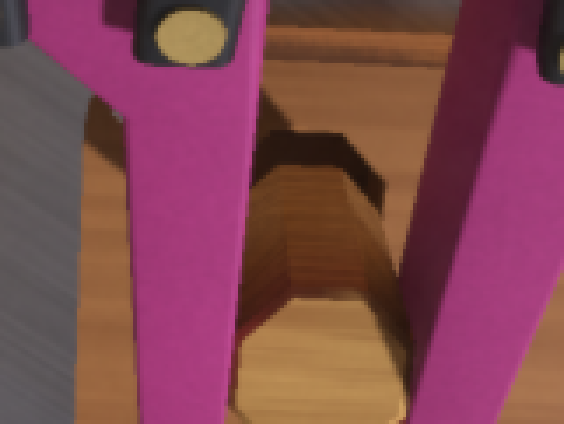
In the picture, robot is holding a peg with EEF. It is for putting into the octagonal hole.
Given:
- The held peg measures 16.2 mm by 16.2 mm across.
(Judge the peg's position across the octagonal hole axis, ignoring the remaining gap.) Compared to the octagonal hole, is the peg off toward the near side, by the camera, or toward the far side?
Toward the far side, 0.8 mm.
